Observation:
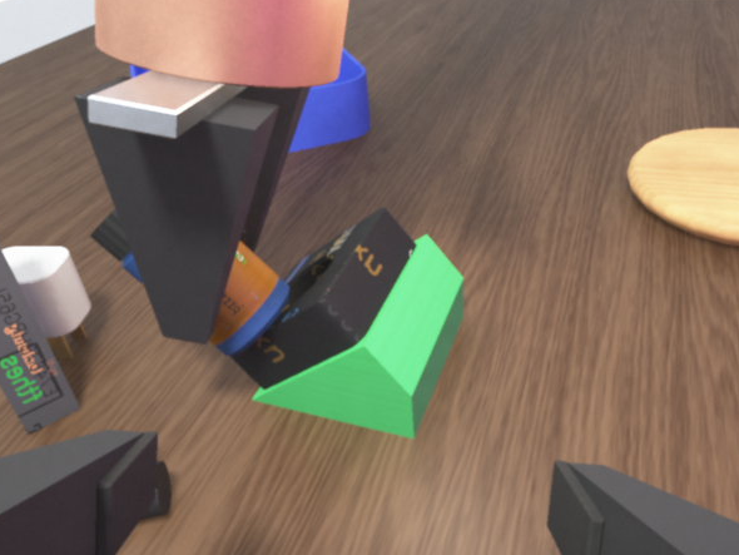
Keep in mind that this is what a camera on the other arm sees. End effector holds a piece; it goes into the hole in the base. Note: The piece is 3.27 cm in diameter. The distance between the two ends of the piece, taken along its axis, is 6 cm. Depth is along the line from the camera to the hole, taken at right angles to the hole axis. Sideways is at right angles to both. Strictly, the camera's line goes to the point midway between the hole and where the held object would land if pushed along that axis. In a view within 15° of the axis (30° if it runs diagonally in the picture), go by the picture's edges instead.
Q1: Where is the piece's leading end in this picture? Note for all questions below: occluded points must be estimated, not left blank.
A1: (260, 323)

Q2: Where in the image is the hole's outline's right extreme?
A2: (330, 255)

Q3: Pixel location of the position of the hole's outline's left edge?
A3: (263, 318)

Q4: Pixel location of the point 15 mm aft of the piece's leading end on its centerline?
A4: (229, 295)

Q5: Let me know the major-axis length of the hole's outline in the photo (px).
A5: 91 px

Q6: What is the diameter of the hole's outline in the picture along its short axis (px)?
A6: 17 px

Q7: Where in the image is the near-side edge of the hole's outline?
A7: (304, 292)

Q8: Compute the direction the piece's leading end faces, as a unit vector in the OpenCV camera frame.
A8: [0.68, 0.68, 0.29]

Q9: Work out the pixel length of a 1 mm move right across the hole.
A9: 2.6

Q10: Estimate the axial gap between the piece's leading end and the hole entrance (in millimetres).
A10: 2.1 mm

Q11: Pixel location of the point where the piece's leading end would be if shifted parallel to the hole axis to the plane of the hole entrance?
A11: (265, 327)

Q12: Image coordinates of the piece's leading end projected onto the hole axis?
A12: (293, 282)

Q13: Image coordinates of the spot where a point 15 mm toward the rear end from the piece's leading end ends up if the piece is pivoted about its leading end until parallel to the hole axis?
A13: (231, 292)

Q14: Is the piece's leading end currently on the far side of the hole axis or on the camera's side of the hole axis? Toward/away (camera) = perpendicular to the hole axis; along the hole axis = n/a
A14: camera's side

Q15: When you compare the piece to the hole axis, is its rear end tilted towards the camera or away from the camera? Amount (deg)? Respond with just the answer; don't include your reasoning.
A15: towards, 1 degree
